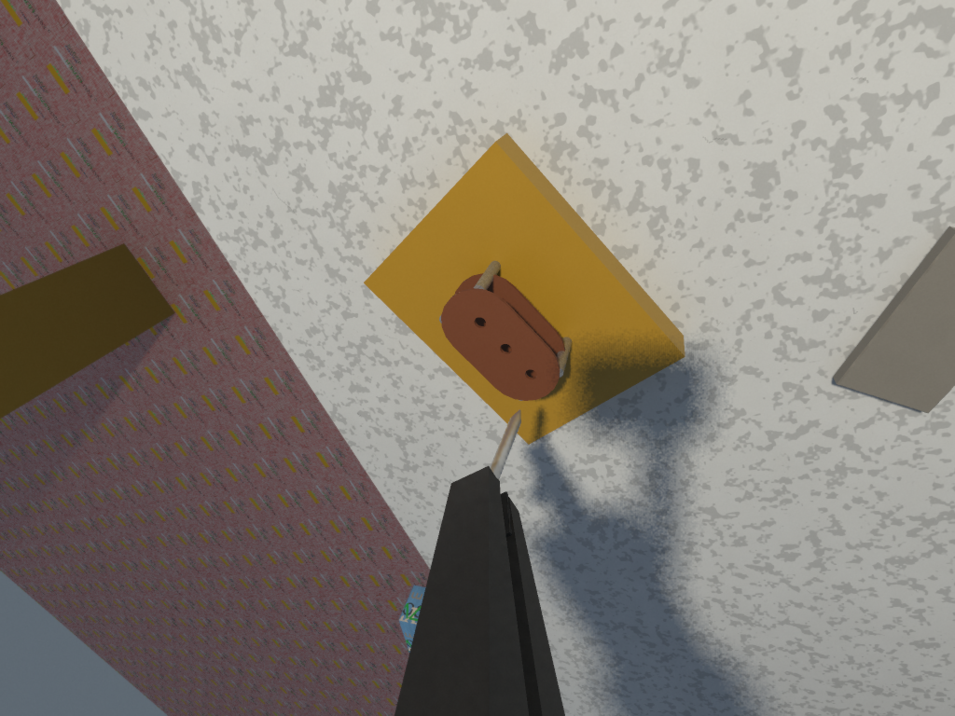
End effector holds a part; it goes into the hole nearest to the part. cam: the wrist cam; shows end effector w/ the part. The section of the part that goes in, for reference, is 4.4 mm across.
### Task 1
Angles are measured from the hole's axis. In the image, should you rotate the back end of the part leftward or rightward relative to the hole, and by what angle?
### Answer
Rightward, 2°

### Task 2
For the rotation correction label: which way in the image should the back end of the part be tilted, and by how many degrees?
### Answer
Right, 2°

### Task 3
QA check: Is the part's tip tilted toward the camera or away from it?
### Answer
The tip is tilted 2° toward the camera.

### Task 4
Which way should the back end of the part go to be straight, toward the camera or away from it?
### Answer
Toward the camera, by 2°.

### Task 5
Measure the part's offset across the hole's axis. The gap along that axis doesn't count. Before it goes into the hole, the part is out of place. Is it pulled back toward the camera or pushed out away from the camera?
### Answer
Pulled back

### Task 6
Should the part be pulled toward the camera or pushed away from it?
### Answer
pushed

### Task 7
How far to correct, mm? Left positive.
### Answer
0.6 mm
